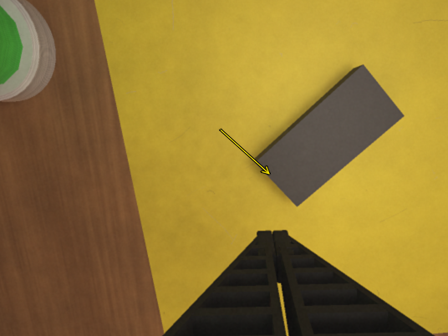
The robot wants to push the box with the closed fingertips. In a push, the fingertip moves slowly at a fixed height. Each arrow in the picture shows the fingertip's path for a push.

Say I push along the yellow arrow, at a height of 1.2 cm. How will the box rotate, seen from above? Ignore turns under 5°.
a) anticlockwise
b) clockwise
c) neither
a
